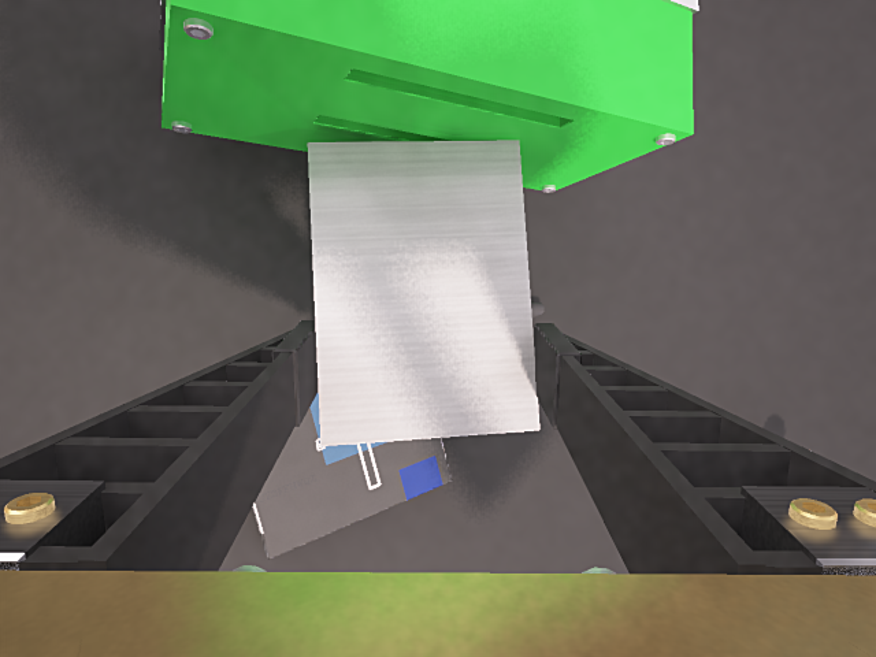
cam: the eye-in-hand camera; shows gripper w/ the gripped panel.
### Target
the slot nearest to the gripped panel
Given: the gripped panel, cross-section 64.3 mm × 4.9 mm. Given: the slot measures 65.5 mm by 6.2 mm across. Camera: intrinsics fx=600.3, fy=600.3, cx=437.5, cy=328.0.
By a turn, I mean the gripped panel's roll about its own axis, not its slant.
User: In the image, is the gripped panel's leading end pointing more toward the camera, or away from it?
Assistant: away
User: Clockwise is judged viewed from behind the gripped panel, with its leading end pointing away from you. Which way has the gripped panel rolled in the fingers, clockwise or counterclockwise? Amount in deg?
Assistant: clockwise, 6 degrees
